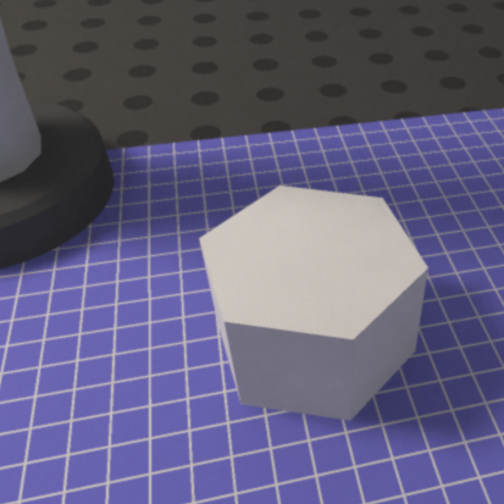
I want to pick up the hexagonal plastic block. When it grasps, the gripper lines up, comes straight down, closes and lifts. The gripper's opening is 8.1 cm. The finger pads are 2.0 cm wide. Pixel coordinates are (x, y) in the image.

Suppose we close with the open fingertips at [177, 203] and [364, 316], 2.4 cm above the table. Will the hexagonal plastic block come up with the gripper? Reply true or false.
false
